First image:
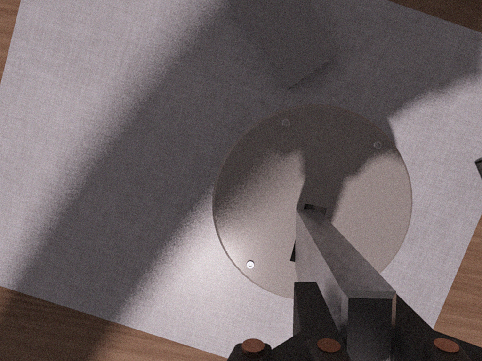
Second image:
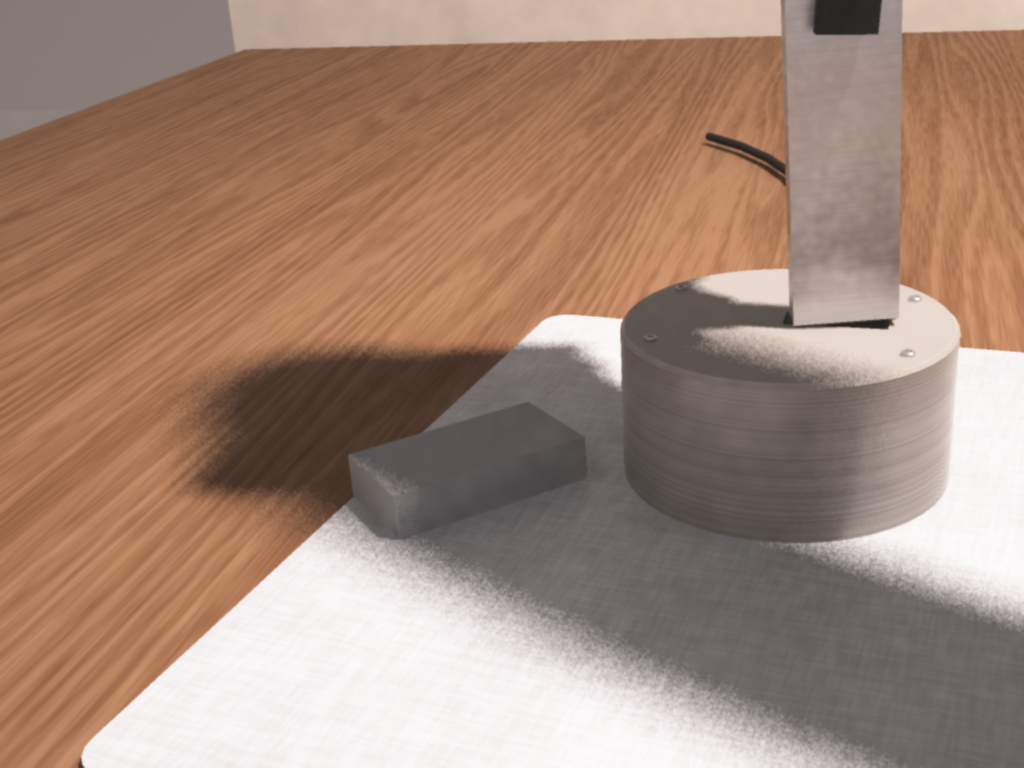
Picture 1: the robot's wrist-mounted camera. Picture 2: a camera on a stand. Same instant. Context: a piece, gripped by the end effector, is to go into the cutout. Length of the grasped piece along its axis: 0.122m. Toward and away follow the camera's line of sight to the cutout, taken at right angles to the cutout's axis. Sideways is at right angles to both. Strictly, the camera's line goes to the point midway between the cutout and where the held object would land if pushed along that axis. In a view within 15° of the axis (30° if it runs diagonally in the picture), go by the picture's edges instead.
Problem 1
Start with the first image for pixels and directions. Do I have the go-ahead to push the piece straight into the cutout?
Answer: Not yet. Swing the piece's tail end 3.7° away from the viewer, pivoting on its leading end. Roll it 13.5° clockwise, as seen from its tail end. Shift the piece 1.9 mm to the right and 1.2 mm toward the viewer. Then guide it straight in.
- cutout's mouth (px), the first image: (308, 234)
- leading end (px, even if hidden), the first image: (306, 239)
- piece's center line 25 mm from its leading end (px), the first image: (312, 251)
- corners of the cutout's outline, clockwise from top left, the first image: (305, 203), (326, 208), (311, 266), (289, 261)
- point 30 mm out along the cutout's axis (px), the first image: (318, 252)
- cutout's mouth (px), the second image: (836, 320)
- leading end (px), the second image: (843, 318)
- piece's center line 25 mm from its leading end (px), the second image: (842, 245)
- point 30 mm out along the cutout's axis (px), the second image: (839, 231)
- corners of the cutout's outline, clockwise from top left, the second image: (786, 311), (890, 316), (888, 329), (782, 324)
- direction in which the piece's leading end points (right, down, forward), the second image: [0.12, 0.90, 0.42]
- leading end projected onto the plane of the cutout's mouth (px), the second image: (843, 321)
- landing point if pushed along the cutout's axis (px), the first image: (306, 238)
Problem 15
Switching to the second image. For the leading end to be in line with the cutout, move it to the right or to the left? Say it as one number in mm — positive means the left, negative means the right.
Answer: 2.2
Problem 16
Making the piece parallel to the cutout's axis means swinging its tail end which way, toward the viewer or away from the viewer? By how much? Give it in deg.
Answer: 2.9° away
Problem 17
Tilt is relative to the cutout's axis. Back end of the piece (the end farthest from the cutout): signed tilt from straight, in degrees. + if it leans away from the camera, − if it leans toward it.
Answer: -2.9°
